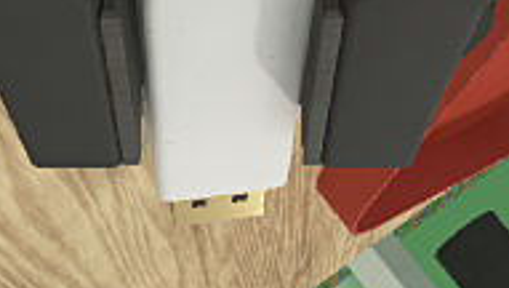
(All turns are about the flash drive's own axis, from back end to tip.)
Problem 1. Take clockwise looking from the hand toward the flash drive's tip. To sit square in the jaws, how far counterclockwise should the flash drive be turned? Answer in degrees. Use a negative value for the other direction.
-9

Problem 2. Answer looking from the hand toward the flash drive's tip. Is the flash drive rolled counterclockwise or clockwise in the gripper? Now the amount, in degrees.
9° counterclockwise
